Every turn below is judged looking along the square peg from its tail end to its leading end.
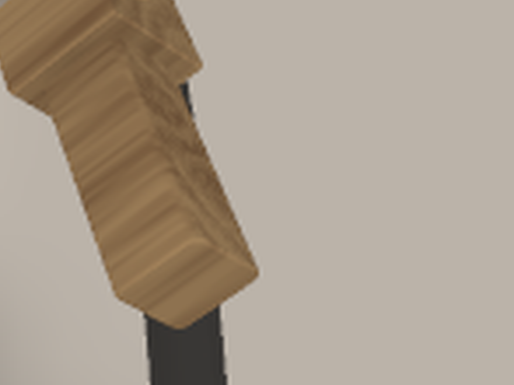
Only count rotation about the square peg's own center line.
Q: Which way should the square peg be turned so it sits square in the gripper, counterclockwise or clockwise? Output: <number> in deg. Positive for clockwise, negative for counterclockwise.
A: +16
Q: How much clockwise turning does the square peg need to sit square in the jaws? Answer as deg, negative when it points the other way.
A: +16
